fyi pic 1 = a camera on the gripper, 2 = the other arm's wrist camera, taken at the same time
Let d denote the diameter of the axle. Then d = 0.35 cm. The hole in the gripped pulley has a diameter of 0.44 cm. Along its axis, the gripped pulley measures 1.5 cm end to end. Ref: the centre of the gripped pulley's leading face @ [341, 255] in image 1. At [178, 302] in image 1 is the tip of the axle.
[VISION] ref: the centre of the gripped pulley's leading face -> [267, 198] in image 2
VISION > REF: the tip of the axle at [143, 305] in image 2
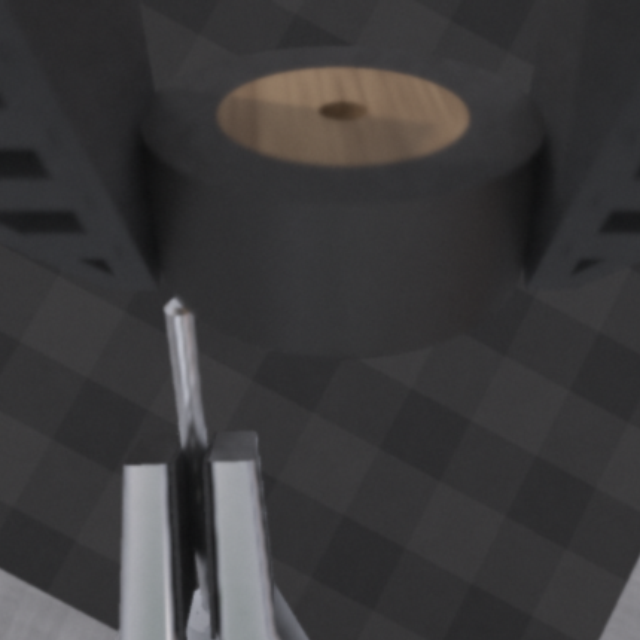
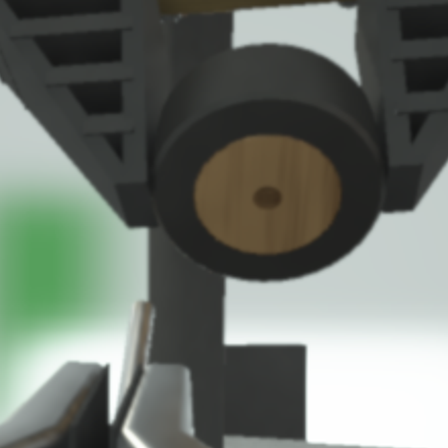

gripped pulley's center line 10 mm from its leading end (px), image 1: [342, 161]
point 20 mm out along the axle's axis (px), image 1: [160, 140]
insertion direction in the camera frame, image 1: [-0.03, 0.76, 0.65]
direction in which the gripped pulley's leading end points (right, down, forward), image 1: [-0.01, 0.76, 0.65]
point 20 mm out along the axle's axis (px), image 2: [155, 223]
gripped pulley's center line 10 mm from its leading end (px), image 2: [266, 160]
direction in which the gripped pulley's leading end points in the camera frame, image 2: [-0.03, 0.69, -0.73]
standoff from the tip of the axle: 13 mm
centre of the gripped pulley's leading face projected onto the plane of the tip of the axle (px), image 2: [267, 252]
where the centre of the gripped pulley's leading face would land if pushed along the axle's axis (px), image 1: [337, 355]
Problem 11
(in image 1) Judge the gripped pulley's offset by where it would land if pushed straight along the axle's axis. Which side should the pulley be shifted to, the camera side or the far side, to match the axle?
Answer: The far side, 11 mm.
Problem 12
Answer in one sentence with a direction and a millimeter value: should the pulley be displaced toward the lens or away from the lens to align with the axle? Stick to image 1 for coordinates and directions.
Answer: It should be displaced 11 mm away from the lens.
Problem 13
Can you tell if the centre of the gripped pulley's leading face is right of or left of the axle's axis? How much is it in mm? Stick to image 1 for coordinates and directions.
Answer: right, 18 mm
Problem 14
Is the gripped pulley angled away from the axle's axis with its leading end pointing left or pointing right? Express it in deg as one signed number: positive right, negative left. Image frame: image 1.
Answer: 1.4
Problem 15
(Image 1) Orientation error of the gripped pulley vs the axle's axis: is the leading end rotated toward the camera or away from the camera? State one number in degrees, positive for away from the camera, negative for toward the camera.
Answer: 0.0
